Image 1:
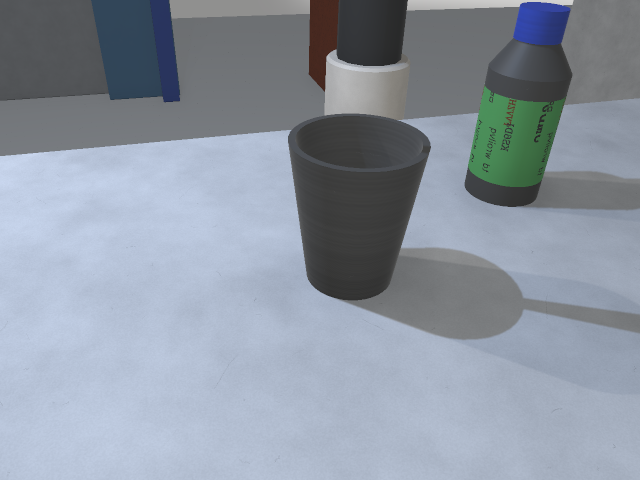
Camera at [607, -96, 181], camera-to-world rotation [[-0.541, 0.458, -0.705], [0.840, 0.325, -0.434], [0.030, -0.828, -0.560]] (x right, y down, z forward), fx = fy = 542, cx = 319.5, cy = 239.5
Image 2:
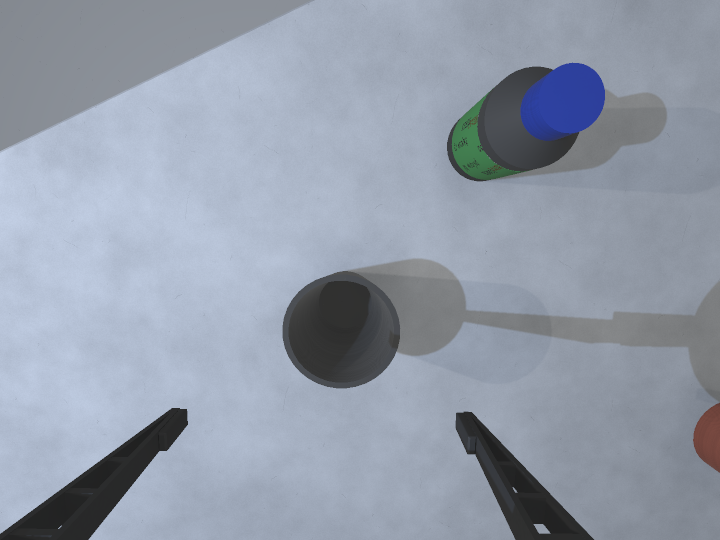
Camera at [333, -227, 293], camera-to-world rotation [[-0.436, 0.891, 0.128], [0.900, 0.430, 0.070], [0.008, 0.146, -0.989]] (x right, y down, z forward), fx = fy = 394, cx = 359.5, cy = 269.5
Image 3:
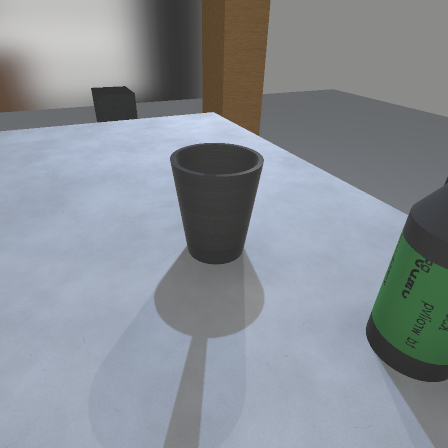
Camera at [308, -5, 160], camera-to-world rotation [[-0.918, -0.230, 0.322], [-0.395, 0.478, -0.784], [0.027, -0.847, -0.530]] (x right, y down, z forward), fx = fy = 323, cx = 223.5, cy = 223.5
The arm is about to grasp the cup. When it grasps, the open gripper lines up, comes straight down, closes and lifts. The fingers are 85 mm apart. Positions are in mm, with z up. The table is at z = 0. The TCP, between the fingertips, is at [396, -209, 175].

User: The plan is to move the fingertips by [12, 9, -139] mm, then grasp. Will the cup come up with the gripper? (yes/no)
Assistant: yes

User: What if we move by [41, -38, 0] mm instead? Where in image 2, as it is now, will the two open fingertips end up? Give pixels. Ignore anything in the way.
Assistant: [30, 475] and [293, 478]

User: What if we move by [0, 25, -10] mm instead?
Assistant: [266, 429] and [510, 432]

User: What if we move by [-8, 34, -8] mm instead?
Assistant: [298, 425] and [547, 428]

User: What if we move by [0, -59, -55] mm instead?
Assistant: [116, 299] and [308, 302]
